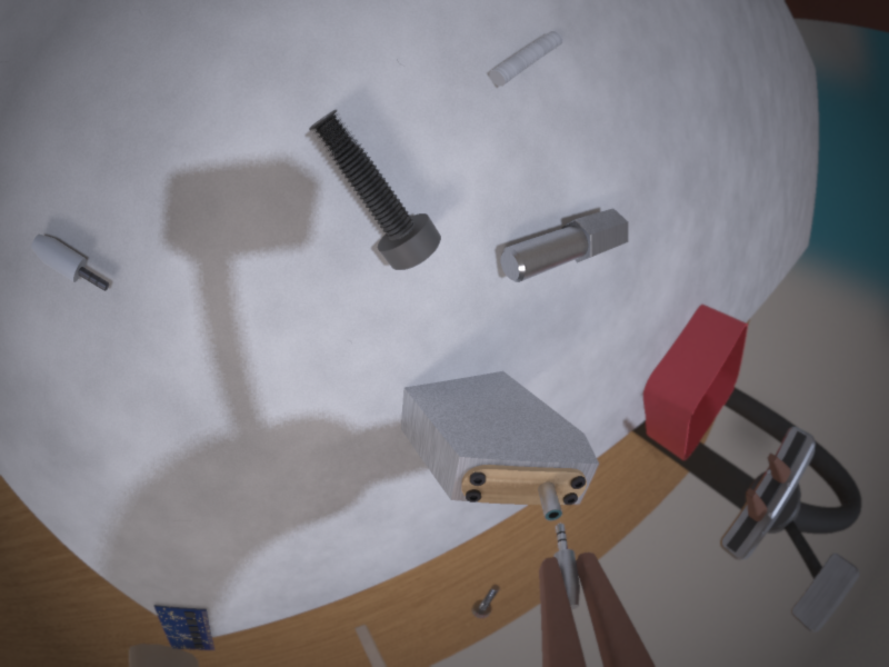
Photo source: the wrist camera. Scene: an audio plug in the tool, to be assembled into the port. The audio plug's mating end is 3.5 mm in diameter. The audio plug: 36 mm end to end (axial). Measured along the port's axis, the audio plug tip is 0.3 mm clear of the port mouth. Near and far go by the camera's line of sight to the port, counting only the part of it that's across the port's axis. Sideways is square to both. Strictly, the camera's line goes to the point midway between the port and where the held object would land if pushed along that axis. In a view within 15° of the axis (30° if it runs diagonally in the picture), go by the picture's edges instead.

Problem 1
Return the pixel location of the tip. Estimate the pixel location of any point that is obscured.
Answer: (559, 525)

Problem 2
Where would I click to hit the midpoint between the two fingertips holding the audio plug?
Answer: (566, 560)

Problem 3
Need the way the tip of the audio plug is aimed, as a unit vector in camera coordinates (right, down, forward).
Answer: [0.09, -0.43, 0.90]

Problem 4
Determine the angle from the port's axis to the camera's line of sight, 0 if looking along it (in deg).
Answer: 53

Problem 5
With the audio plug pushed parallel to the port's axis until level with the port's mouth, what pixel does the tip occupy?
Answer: (559, 524)

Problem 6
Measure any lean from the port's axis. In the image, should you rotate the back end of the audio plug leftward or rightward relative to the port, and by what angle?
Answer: Rightward, 5°

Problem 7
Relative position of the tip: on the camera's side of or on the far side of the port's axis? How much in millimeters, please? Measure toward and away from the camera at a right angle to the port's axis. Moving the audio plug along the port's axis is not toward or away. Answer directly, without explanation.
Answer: 7.5 mm to the far side

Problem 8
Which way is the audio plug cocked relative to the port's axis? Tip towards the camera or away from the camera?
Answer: towards

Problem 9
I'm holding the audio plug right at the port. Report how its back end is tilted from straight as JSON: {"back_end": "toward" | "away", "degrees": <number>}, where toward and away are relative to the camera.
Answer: {"back_end": "away", "degrees": 2}
